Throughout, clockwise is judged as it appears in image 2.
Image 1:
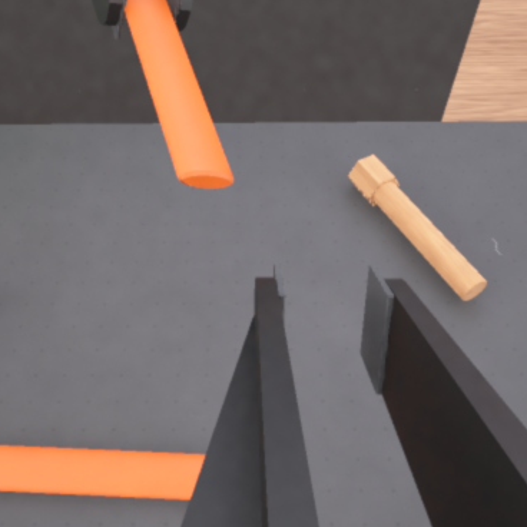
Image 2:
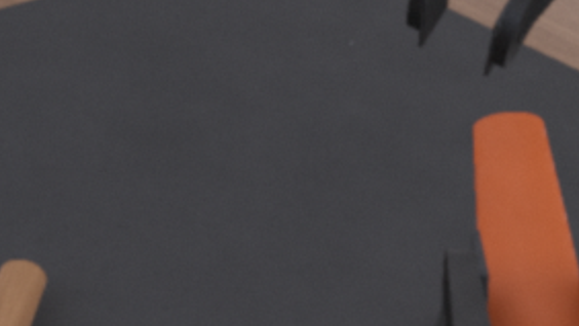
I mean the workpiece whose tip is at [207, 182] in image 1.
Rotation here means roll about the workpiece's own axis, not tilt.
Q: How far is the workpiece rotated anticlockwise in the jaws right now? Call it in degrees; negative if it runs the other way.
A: 6

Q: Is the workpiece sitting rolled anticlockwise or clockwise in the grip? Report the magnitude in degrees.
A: Anticlockwise, 6°
